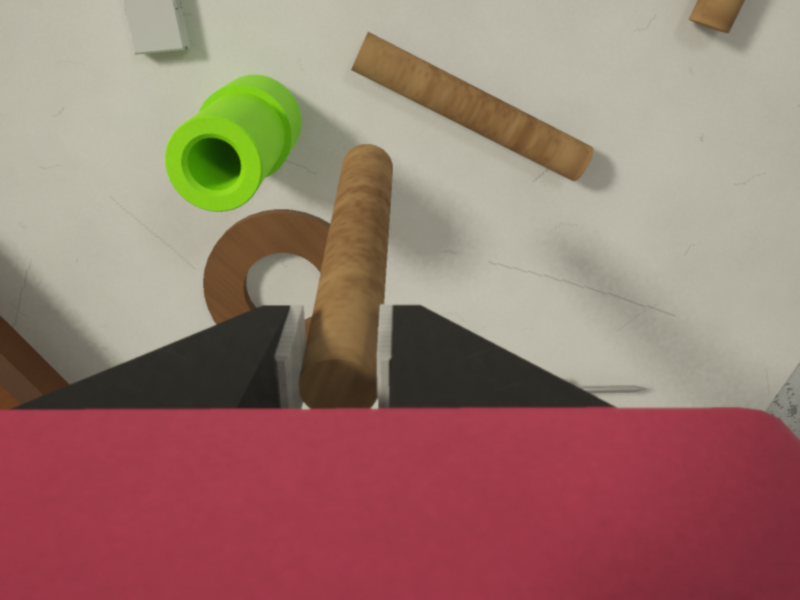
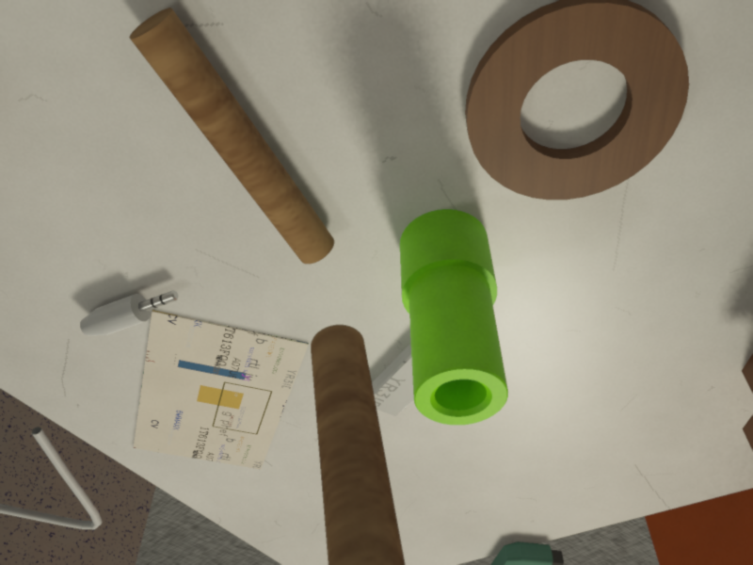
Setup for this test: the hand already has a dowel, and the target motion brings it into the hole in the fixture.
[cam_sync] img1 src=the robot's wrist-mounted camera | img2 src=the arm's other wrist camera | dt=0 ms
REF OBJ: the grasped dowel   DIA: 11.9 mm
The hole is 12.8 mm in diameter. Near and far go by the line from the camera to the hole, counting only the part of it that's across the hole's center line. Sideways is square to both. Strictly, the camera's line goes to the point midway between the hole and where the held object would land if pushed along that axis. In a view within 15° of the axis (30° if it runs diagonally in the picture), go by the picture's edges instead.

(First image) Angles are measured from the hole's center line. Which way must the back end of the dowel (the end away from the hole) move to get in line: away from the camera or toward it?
Toward it

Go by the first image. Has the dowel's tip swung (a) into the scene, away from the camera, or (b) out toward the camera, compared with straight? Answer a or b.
b

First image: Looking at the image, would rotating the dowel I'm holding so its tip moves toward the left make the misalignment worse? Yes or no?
Yes

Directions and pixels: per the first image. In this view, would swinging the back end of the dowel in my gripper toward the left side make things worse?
No

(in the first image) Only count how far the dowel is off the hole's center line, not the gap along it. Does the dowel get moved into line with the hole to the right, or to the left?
left

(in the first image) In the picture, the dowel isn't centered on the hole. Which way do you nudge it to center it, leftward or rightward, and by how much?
Leftward, 31 mm

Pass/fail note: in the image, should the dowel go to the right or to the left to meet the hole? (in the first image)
To the left

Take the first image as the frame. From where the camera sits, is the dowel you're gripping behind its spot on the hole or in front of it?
In front

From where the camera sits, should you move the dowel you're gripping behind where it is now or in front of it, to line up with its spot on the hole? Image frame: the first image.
Behind

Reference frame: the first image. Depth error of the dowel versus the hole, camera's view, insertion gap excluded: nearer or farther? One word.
nearer
